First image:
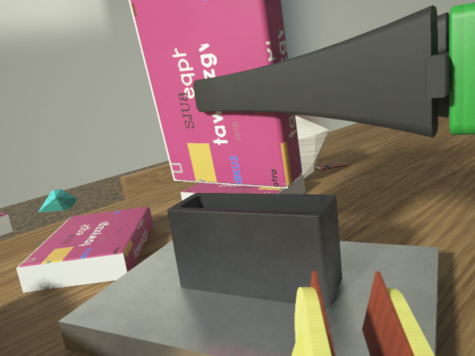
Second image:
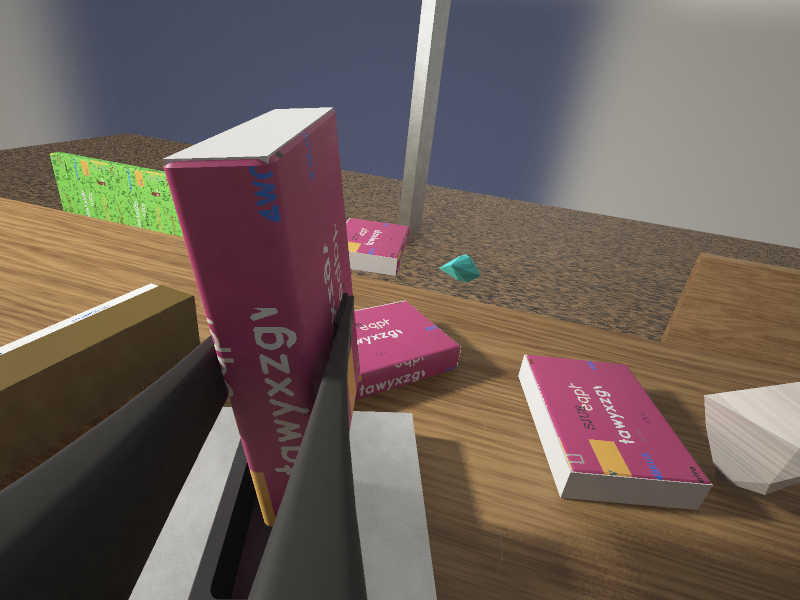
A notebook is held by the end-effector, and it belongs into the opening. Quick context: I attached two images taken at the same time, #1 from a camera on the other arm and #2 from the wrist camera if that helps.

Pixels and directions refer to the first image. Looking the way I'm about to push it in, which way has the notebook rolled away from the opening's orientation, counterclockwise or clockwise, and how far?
Clockwise, 6°.

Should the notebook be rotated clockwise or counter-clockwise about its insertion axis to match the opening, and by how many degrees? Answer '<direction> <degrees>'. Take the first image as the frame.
counter-clockwise 6

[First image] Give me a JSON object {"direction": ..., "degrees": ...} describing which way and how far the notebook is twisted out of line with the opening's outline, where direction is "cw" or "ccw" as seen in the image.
{"direction": "cw", "degrees": 6}

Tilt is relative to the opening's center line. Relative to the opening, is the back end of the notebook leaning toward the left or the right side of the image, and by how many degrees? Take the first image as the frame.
Toward the left side, 3 degrees

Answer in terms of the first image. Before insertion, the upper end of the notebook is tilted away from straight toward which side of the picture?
Left

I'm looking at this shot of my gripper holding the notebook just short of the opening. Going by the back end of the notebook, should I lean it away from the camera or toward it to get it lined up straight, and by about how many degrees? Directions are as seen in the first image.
Away from the camera, 8°

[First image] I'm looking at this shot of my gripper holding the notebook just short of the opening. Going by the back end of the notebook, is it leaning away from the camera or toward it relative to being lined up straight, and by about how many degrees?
Toward the camera, 8°

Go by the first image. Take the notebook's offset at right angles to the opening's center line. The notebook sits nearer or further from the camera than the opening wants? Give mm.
Further, 20.0 mm.

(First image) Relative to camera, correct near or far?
Near

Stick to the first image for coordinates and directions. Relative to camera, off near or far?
Far

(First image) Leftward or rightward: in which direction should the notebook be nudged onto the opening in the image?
Rightward
